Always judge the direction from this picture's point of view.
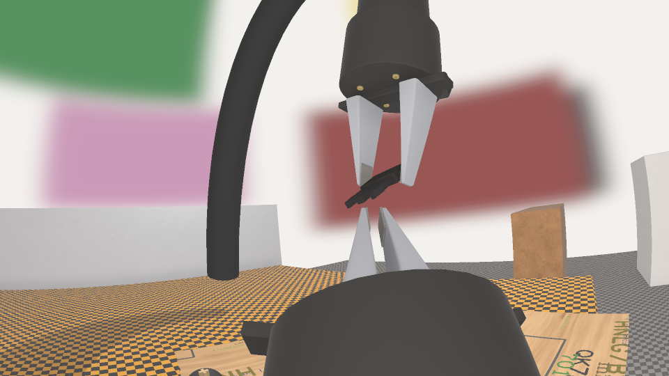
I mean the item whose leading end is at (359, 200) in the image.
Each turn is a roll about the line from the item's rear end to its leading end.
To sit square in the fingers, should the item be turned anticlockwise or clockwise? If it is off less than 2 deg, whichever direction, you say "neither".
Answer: Clockwise
